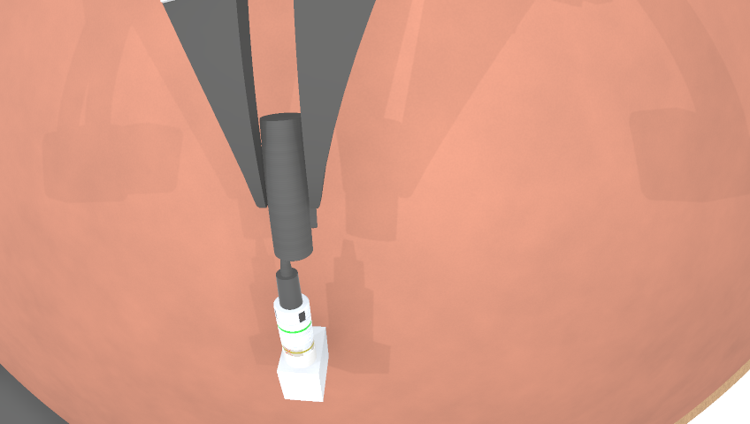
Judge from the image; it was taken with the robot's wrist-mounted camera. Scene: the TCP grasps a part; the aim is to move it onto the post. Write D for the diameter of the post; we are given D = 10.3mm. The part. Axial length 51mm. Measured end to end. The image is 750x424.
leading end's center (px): [293, 251]
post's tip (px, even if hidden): [283, 252]
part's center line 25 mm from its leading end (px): [287, 189]
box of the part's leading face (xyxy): [274, 241, 313, 261]
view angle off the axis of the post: 59 degrees
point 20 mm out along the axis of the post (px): [278, 206]
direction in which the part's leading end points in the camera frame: [-0.01, 0.89, 0.45]
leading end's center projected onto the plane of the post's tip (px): [294, 258]
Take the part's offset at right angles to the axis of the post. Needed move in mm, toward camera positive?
-6 mm
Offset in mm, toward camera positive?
6 mm
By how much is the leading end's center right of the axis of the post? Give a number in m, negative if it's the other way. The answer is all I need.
0.004
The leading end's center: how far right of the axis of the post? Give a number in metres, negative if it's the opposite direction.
0.004
